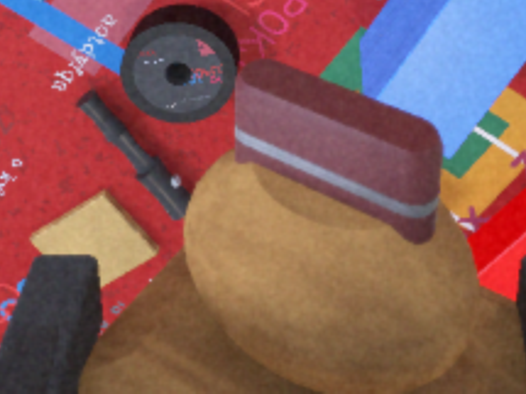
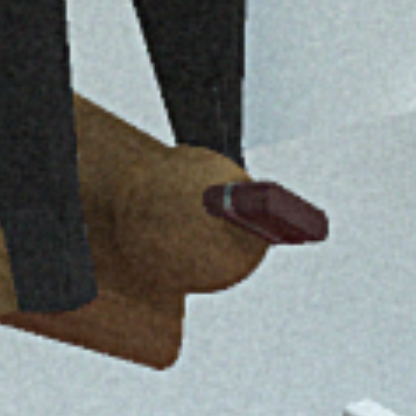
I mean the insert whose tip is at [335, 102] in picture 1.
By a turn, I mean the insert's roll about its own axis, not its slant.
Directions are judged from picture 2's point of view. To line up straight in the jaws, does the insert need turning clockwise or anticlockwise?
anticlockwise
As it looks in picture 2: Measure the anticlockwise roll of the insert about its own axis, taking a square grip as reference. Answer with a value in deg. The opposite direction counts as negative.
-30
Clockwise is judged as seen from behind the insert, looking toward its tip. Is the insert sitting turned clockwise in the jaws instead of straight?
no
